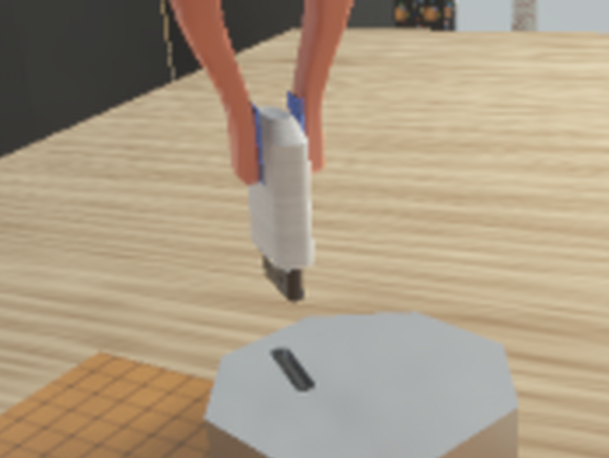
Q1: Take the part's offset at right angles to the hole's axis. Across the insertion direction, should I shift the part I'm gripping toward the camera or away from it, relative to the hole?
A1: I should shift it toward the camera.
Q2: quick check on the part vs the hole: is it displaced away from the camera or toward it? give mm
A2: away from the camera, 12.1 mm
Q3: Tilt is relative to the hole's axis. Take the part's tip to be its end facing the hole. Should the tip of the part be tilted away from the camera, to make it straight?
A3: Yes
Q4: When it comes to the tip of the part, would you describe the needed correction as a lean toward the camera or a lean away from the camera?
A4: Away
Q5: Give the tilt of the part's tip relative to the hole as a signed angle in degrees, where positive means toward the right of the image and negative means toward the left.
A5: -2°
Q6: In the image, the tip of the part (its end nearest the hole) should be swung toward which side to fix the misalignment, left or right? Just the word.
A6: right
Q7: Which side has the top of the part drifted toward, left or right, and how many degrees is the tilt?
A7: Right, 2°
